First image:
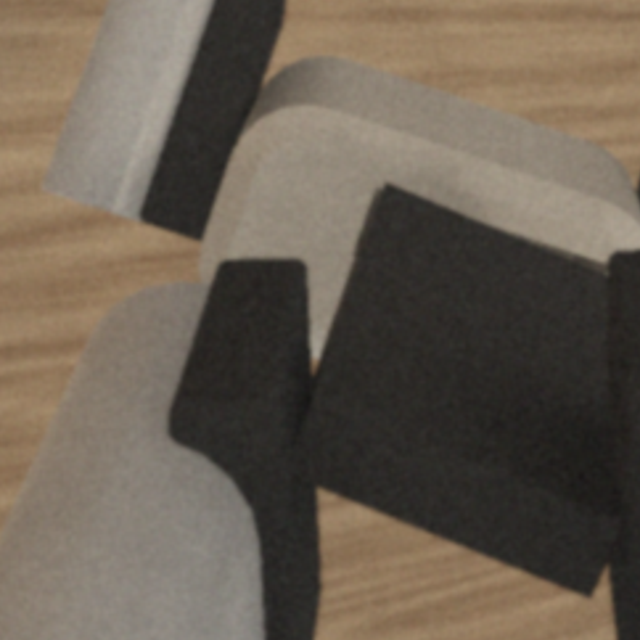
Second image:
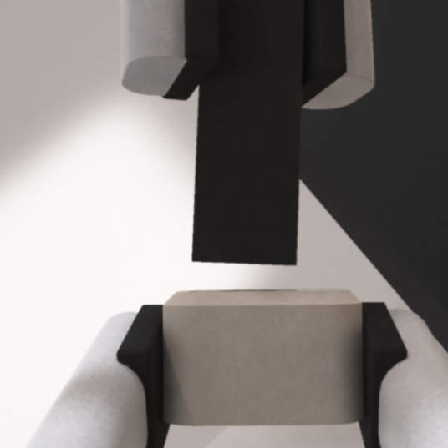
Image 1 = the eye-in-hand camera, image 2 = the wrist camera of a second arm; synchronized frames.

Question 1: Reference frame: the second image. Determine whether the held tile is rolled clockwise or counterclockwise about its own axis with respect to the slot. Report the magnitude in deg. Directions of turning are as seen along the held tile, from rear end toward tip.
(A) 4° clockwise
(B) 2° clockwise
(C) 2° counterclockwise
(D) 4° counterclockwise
A

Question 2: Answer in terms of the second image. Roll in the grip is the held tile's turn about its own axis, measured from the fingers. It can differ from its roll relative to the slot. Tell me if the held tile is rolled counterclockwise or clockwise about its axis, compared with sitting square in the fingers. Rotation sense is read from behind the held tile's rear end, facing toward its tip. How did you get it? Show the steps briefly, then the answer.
Across its tip, its midline runs from (193, 262) to (296, 265)
Square in the fingers, that would run from (194, 262) to (292, 265)
So it's rolled about 24° clockwise
Answer: Clockwise

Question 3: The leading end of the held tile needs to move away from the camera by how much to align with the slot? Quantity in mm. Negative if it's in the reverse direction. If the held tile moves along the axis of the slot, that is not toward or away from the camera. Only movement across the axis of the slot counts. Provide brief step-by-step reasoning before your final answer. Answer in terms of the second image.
The second image: tip at (244, 264), slot at (243, 290)
The first image: tip at (484, 255), slot at (480, 260)
Let g be the gap along the axis, d the offset away from the second image's camera, and s the offset to the right in the second image
s ≈ 0.3 mm
In the second image it looks 4.9 mm out along the axis: 1.0 g + 0.03 d = 4.9
In the first image it looks -0.3 mm out along the axis: 0.29 g + 0.91 d - 0.3 s = -0.3
Solving: g = 5.0 mm, d = -1.8 mm
Answer: +1.8

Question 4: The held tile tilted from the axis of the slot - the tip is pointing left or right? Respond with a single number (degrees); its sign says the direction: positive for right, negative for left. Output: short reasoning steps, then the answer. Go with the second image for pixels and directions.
Tip at (244, 264)
30 mm back along its center line: (250, 103)
If it were straight, that would be at (243, 103)
The difference has a component of 7.4 px right
At about 5.36 px/mm, that's 7.4 / 5.36 = 1.4 mm
Its rear end leans asin(1.4 / 30) = 3° that way, so its tip points left
Answer: -3
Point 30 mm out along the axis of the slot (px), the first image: (483, 389)
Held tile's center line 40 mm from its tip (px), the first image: (461, 436)
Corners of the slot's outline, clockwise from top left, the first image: (375, 186), (608, 264), (583, 332), (351, 255)
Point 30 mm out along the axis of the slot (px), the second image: (242, 131)
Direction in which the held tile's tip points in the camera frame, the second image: [-0.04, 1.00, -0.07]
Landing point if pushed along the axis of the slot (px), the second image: (244, 291)
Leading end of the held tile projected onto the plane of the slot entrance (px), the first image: (483, 238)
